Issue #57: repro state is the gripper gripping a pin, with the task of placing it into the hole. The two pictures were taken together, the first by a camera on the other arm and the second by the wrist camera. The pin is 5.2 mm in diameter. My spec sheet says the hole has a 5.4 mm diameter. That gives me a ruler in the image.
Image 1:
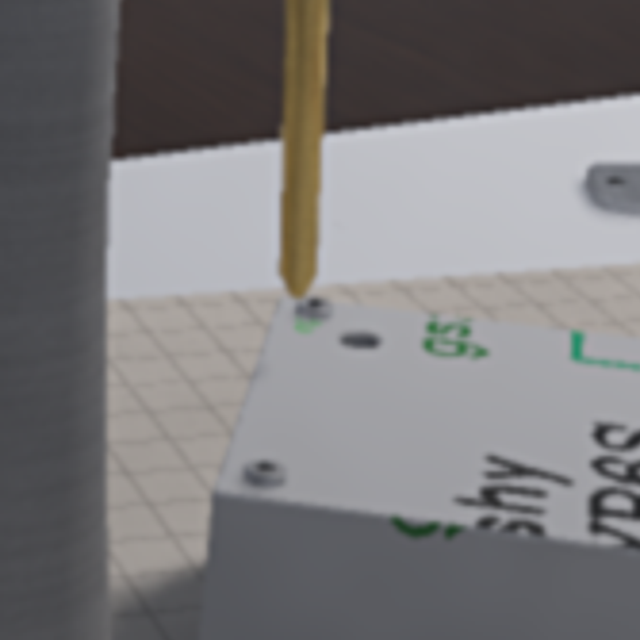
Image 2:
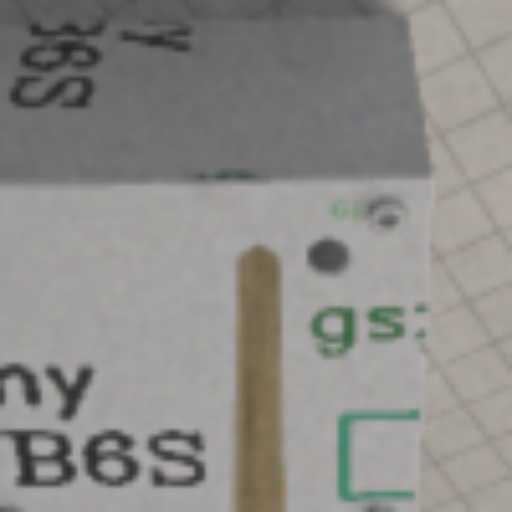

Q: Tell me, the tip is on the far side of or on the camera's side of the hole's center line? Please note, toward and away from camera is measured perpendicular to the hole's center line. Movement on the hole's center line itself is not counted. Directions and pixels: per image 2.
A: camera's side
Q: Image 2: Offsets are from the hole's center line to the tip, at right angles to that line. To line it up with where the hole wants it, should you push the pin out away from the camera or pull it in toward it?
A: Push out
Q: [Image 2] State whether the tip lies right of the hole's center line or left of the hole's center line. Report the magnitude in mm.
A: left, 8.5 mm
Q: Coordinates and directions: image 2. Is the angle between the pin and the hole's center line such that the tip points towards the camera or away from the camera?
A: away
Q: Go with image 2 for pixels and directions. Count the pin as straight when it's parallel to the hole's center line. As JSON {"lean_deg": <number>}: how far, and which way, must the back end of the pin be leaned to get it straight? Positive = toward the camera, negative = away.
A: {"lean_deg": -4}
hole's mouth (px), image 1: (359, 339)
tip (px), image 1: (297, 295)
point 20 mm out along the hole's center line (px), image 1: (375, 200)
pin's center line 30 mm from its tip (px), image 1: (304, 74)
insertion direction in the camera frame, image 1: [-0.02, 0.90, 0.43]
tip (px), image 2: (258, 250)
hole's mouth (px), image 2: (327, 257)
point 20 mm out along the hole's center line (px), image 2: (332, 363)
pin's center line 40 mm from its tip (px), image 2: (259, 480)
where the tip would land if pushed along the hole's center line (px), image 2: (259, 208)
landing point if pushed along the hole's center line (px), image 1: (291, 355)
